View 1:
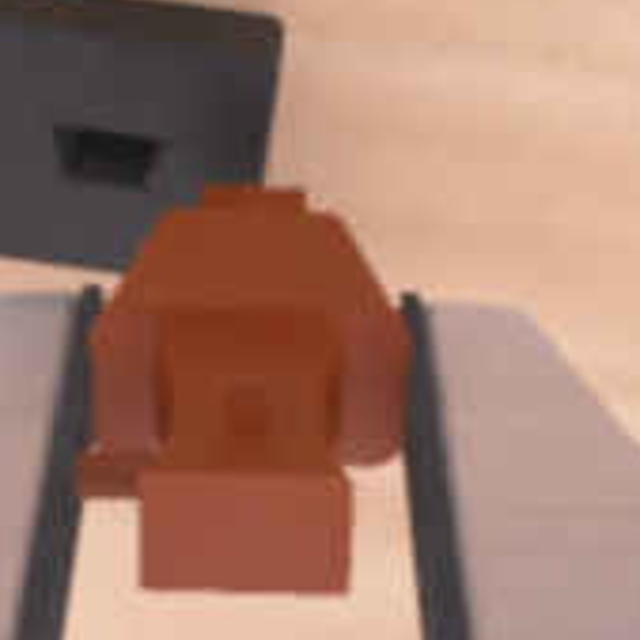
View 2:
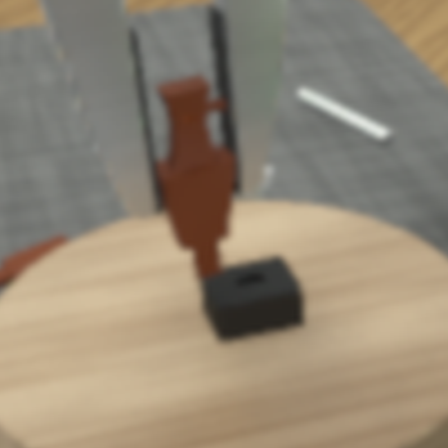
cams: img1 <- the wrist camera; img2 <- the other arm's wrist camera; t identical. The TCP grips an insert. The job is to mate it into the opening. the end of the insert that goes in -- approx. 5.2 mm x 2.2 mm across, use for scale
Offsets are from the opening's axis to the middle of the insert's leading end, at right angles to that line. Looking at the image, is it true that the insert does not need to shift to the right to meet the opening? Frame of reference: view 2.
No
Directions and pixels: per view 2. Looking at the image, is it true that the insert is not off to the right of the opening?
Yes
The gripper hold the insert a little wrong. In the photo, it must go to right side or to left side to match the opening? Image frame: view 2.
Right side
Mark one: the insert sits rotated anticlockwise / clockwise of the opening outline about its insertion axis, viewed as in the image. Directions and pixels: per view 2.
anticlockwise
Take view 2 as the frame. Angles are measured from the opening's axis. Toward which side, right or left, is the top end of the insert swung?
left
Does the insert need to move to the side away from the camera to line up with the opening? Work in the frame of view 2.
Yes
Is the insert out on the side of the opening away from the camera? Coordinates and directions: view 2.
No
